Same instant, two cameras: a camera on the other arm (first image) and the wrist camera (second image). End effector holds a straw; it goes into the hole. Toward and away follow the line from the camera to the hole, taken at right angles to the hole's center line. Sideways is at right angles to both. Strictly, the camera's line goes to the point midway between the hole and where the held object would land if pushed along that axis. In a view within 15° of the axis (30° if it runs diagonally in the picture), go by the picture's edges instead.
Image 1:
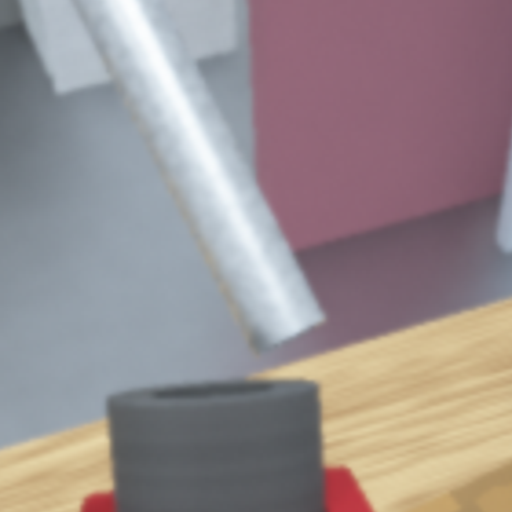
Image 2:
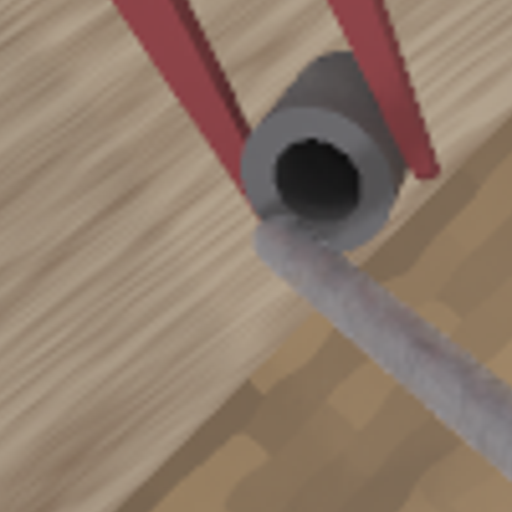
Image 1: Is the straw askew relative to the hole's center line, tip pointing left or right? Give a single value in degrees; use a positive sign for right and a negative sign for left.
24
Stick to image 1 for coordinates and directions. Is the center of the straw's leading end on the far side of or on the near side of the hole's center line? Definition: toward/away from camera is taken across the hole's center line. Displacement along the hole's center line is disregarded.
Far side
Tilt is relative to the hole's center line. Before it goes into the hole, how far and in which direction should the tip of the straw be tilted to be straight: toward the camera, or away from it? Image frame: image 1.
7° away from the camera
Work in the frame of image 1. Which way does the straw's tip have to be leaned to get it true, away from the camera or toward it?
Away
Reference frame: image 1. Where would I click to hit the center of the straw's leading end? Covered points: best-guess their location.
(290, 338)
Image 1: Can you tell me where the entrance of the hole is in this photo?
(212, 390)
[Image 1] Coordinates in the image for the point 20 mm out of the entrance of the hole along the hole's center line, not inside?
(194, 141)
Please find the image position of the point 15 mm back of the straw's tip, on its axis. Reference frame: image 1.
(210, 182)
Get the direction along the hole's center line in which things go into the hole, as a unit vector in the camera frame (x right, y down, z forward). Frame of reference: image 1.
[0.07, 0.98, 0.21]
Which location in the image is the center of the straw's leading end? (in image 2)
(282, 243)
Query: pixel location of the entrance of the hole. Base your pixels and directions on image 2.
(318, 181)
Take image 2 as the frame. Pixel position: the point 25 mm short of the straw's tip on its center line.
(343, 293)
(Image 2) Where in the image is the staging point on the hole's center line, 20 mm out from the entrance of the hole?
(291, 225)
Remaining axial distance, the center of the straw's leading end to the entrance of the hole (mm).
3.6 mm
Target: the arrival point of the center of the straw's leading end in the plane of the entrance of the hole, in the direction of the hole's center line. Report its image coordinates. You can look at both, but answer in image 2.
(287, 235)
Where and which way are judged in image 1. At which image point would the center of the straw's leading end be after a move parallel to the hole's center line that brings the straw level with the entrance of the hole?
(292, 379)
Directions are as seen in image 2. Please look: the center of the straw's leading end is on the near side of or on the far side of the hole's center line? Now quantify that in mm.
8.3 mm to the far side
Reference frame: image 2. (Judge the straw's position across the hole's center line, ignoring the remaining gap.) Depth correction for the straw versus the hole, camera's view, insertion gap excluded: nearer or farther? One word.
nearer
